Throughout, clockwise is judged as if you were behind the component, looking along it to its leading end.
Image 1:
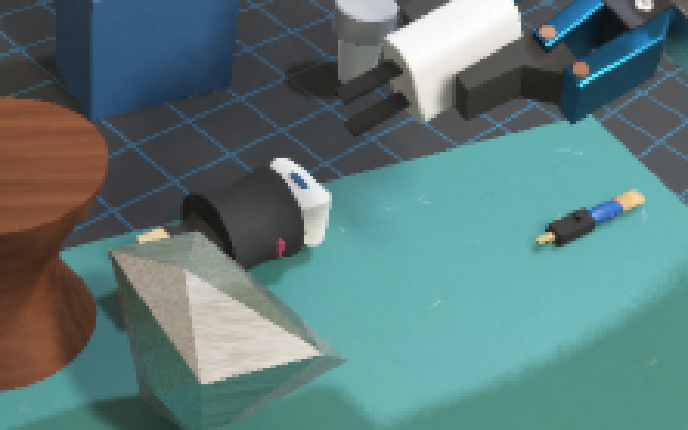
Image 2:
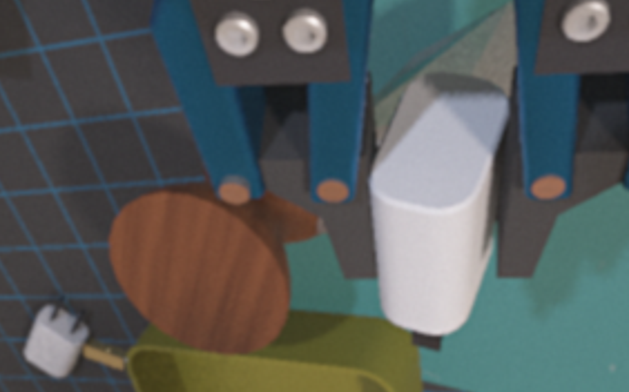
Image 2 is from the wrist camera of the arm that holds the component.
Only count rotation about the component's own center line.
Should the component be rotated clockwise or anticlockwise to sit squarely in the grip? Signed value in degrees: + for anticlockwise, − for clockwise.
16.7
